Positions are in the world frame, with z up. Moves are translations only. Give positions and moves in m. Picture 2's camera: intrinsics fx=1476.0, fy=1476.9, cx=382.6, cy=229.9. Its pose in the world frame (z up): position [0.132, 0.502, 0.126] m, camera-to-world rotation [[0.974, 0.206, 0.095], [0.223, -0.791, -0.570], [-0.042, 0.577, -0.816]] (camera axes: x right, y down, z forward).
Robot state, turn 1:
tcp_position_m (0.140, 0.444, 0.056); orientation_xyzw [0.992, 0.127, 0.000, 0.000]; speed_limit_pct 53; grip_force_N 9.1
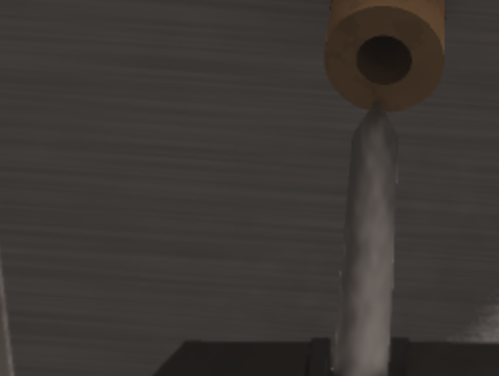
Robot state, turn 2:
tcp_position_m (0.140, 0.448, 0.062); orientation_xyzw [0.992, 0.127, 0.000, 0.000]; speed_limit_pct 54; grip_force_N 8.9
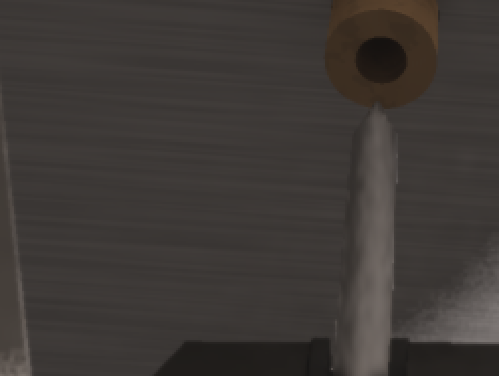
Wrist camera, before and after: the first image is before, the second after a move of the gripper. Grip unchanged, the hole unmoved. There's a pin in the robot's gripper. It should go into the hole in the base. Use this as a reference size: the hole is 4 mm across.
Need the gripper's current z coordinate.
0.062

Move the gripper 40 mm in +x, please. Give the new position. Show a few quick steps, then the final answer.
Now at (0.140, 0.448, 0.062)
Move by (0.040, 0.000, 0.000)
x: 0.140 + 0.040 = 0.180
y: 0.448 + 0.000 = 0.448
z: 0.062 + 0.000 = 0.062
=> (0.180, 0.448, 0.062)

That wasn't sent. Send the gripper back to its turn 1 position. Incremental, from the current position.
(0.000, -0.004, -0.006)

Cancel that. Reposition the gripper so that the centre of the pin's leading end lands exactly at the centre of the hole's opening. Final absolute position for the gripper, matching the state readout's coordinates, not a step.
(0.140, 0.448, 0.056)
